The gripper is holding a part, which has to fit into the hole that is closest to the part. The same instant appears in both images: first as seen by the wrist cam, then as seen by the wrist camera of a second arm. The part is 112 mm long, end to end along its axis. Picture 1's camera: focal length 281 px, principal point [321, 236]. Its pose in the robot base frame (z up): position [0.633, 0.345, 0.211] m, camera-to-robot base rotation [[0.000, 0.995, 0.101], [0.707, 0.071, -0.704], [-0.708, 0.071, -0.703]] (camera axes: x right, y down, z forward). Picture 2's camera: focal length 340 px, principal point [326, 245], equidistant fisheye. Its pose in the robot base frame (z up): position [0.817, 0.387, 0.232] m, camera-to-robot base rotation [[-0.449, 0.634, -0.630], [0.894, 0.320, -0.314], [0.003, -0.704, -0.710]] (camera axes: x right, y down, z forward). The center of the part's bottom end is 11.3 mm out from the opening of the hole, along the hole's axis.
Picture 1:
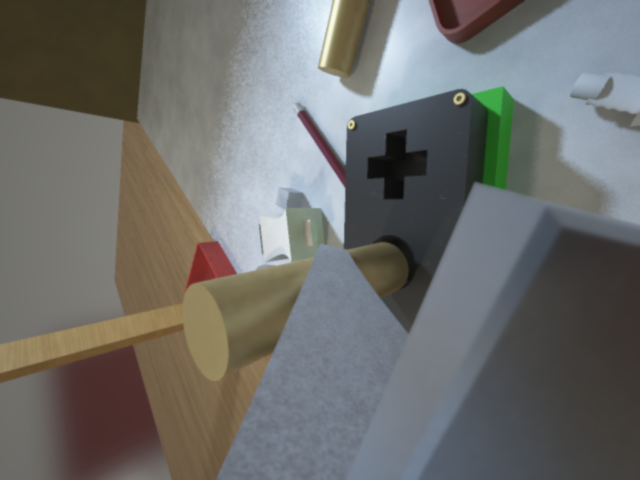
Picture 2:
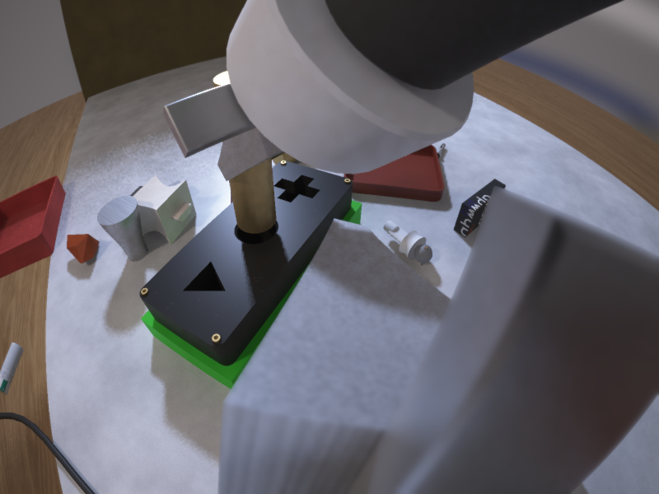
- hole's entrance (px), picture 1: [390, 262]
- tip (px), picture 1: [384, 267]
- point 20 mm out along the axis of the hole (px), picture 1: [372, 267]
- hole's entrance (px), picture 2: [256, 228]
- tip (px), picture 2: [256, 219]
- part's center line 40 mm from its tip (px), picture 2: [250, 176]
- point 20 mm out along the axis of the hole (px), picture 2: [252, 208]
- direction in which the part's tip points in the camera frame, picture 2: [-0.04, 0.67, 0.74]
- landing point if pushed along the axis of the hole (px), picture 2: [258, 230]
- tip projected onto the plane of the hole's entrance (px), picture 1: [394, 264]
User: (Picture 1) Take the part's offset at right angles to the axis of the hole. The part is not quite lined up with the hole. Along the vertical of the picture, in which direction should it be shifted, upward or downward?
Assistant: Upward
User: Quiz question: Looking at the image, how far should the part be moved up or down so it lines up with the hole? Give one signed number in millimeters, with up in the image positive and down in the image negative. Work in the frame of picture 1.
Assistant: +2.0 mm
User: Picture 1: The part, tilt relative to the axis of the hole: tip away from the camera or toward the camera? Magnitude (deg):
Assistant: away, 2°
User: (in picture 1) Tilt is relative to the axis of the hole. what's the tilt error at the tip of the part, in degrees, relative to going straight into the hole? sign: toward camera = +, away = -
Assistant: -2°
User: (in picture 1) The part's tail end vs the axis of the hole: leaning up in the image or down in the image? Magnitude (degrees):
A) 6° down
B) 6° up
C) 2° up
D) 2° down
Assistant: D
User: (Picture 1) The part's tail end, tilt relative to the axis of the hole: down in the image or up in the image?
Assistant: down
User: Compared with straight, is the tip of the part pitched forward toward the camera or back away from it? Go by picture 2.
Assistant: The tip is pitched back away from the camera.
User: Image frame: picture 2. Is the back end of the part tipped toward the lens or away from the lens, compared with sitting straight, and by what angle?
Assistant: Toward the lens, 3°
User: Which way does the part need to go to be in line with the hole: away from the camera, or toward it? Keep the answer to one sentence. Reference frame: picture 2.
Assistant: It needs to go away from the camera.
